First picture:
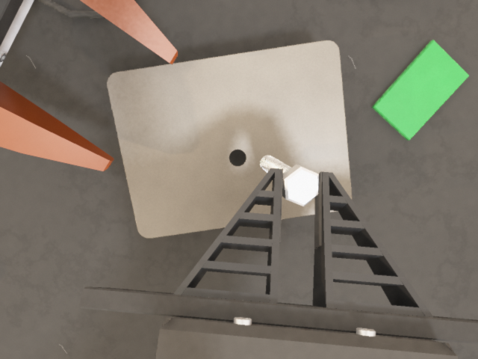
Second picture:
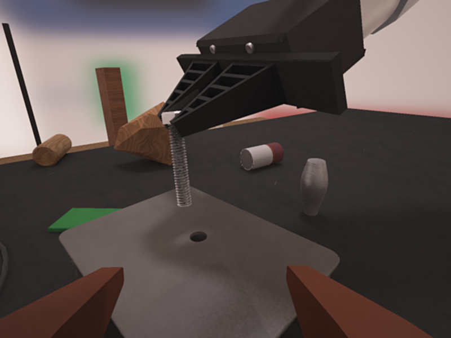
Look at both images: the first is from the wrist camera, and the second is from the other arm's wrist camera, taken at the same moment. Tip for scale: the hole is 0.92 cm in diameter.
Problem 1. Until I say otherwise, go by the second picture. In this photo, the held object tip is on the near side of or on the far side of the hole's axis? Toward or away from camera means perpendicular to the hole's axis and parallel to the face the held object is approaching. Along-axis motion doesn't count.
far side
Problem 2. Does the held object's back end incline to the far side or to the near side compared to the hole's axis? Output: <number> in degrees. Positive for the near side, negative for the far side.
-9
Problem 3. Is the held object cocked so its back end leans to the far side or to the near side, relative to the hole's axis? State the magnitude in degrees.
far side, 9 degrees
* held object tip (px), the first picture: (267, 162)
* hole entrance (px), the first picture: (237, 158)
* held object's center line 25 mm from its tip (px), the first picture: (282, 172)
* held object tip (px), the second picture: (184, 204)
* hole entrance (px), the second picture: (198, 236)
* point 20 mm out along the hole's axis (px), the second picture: (196, 202)
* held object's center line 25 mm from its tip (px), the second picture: (179, 160)
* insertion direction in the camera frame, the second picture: [0.02, 0.94, 0.35]
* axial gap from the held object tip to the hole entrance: 12.3 mm
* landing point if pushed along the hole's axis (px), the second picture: (186, 223)
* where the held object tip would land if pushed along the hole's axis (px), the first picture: (265, 159)
